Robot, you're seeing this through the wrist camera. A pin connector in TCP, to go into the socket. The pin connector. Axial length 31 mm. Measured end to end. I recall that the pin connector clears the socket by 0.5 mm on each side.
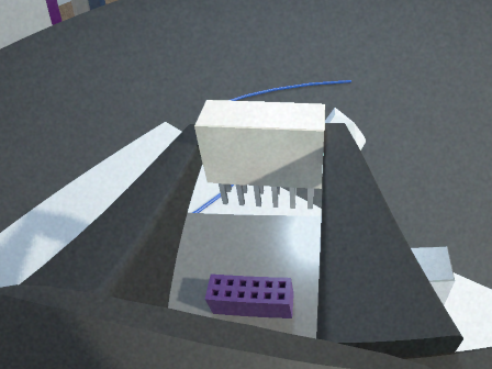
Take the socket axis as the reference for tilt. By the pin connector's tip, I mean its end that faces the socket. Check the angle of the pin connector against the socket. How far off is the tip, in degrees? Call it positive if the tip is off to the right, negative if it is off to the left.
-2°

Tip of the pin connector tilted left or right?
Left

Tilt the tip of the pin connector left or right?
Right

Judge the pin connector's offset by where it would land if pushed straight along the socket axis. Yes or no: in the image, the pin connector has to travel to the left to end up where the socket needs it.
Yes

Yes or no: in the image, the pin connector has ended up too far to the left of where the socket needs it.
No

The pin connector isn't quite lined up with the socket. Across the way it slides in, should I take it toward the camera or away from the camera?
toward

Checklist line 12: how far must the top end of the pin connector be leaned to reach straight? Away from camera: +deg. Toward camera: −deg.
3°

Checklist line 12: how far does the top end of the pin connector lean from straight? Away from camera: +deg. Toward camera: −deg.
-3°
